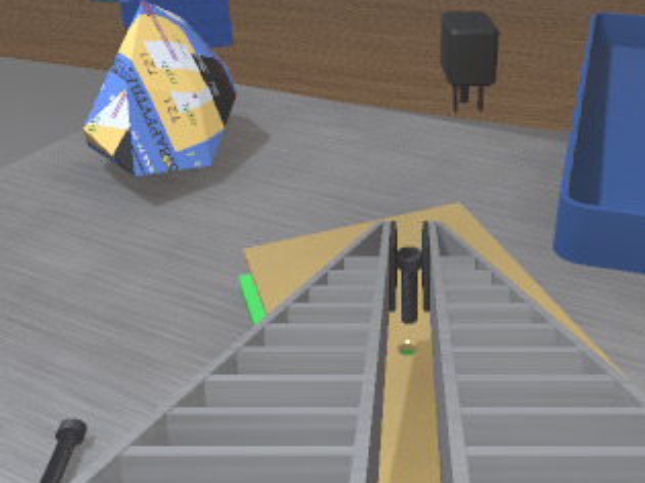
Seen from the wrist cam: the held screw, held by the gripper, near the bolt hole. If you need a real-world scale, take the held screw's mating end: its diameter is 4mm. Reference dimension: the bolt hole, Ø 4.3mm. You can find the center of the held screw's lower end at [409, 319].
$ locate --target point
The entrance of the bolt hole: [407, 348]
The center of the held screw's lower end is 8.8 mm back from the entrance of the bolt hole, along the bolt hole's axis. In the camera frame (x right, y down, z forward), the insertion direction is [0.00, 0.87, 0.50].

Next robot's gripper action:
Swing the held screw's rear end 2 degrees towards the camera, pivoting on its bottom. Then guide it straight in.
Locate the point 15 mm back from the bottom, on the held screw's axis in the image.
[409, 267]
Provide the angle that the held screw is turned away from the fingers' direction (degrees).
77 degrees
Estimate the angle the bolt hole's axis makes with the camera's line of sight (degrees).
48 degrees
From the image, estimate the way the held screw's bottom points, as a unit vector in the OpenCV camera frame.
[0.00, 0.88, 0.47]
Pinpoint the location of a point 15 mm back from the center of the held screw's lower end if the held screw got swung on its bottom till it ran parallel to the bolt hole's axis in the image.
[409, 268]
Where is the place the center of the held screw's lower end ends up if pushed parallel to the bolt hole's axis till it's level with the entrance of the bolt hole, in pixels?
[409, 347]
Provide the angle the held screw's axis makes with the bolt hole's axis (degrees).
2 degrees
